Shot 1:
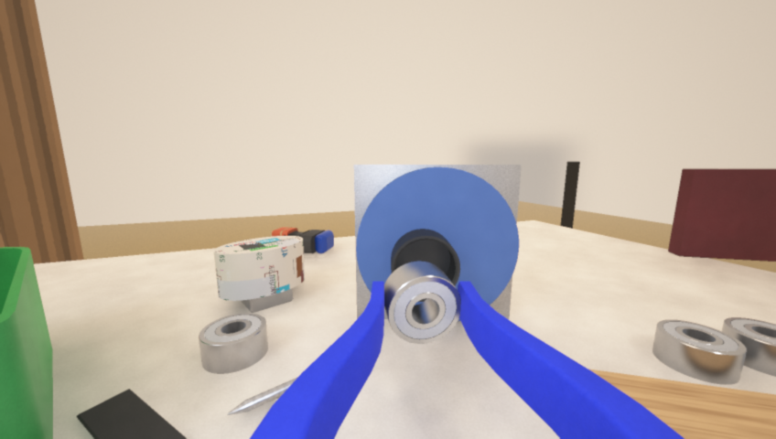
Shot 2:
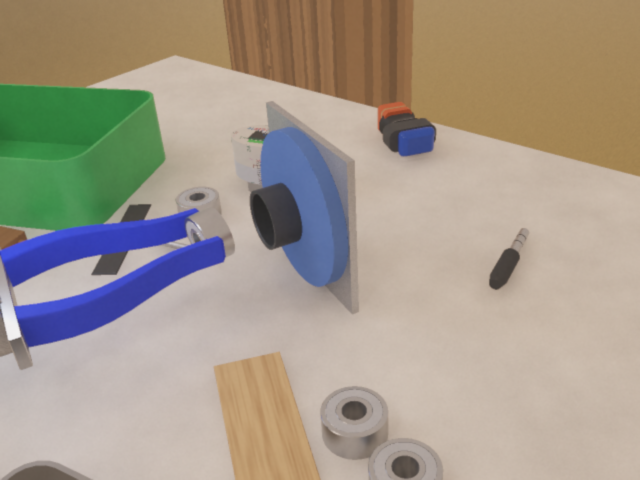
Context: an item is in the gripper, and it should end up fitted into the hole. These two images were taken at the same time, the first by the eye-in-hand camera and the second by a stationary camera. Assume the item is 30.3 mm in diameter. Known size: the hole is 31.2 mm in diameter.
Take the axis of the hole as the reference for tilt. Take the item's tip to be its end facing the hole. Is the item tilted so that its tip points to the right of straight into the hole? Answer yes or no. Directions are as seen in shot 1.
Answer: no

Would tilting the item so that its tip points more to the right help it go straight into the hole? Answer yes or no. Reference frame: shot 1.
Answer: yes

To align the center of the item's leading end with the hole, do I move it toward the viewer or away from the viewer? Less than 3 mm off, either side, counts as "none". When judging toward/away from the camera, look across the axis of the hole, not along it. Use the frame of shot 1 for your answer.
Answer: none

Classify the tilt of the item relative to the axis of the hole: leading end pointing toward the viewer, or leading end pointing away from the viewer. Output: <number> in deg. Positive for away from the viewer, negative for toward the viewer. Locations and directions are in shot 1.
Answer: -7

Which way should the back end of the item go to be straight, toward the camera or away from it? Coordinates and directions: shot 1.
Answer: Toward the camera, by 7°.
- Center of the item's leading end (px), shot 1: (416, 293)
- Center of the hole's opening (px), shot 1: (425, 269)
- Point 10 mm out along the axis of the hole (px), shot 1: (428, 276)
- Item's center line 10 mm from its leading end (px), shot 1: (422, 305)
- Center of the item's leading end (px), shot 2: (220, 230)
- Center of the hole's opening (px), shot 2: (262, 220)
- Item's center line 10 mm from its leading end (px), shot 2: (205, 238)
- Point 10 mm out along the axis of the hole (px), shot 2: (246, 225)
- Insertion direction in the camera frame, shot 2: [0.88, -0.30, 0.37]
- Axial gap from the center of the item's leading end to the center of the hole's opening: 23.4 mm
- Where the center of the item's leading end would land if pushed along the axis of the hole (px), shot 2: (257, 219)
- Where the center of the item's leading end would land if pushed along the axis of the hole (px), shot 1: (412, 274)
